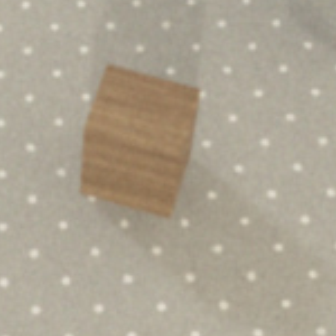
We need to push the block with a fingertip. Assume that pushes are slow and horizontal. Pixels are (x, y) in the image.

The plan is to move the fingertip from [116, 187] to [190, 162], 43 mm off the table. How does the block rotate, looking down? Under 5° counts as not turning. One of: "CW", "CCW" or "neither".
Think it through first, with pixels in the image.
In the image, it goes mostly right.
The center of mass is at [139, 142]. Projected to the push's height, it's at [141, 120].
The push's line passes below the center of mass.
Pushing right, below the center of mass, turns it counterclockwise.
Answer: CCW
